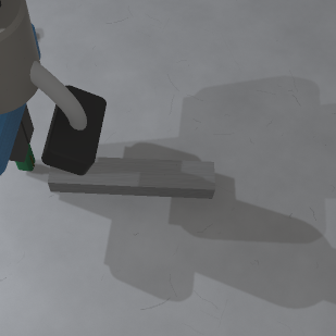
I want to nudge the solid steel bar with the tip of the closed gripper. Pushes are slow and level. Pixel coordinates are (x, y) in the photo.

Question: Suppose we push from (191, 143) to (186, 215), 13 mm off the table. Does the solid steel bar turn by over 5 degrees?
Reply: Yes
